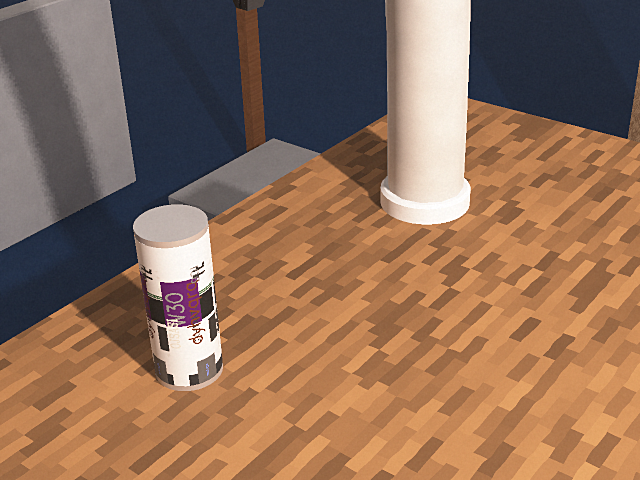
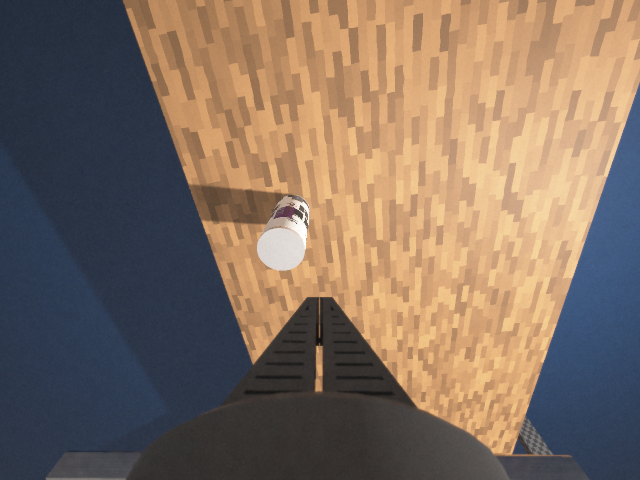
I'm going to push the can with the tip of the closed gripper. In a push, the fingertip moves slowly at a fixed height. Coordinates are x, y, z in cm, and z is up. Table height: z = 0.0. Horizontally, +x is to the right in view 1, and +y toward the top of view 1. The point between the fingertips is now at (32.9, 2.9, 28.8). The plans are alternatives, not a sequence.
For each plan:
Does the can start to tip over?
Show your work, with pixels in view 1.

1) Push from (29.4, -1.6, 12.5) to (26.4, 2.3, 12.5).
Center of mass: (180, 299)
Path: (210, 264) to (173, 235)
The push is 12.5 cm up, and the edge of the base is 2.6 cm past the center of mass.
Tipping takes table friction over about 0.2, and most tables have more.
Answer: Yes

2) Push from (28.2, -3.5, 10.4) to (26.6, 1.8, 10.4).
Center of mass: (180, 299)
Path: (192, 305) to (178, 263)
The push is 10.4 cm up, and the edge of the base is 2.6 cm past the center of mass.
Tipping takes table friction over about 0.2, and most tables have more.
Answer: Yes
